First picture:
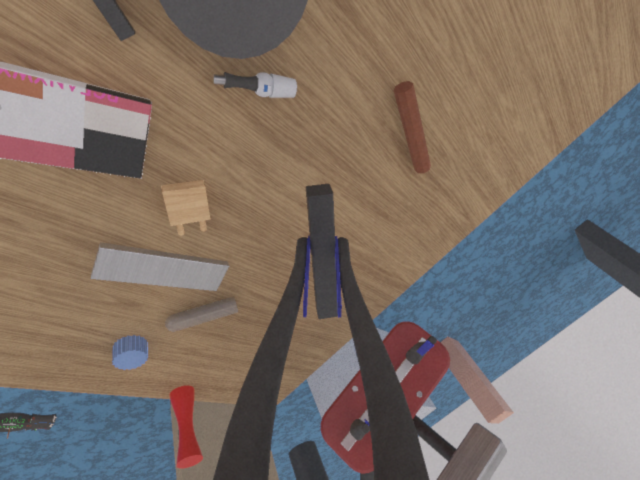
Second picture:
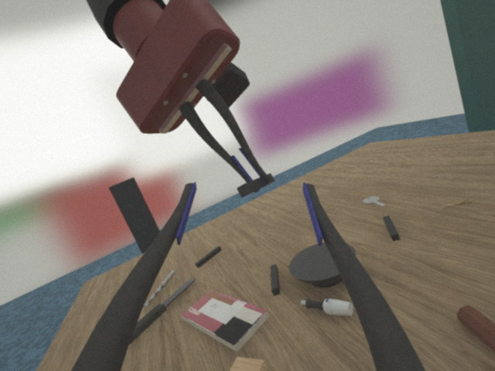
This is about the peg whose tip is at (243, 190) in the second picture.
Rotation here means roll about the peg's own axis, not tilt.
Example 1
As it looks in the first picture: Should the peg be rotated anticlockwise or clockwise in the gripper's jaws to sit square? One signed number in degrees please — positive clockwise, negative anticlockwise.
9
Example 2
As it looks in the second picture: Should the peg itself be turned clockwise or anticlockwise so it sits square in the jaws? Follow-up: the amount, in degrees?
9 deg anticlockwise
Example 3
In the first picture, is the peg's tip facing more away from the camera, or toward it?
Away
